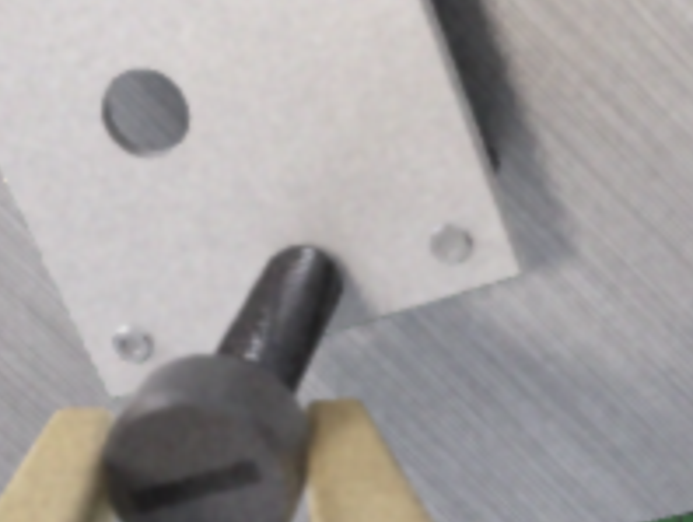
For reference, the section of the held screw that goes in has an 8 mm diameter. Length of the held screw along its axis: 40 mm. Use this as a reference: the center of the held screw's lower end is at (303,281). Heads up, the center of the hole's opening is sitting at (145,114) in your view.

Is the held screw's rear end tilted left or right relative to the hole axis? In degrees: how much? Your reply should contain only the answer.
0°
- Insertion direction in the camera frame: [0.22, -0.45, 0.86]
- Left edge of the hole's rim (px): (101,111)
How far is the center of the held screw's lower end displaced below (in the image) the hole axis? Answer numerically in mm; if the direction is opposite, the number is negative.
14.8
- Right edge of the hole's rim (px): (189,117)
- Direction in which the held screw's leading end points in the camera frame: [0.22, -0.45, 0.86]
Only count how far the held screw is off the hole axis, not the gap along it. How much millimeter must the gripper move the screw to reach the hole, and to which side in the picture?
15.7 mm to the left
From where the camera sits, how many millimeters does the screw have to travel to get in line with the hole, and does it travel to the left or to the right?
15.7 mm, to the left
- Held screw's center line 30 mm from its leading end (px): (227,425)
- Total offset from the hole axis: 21.6 mm
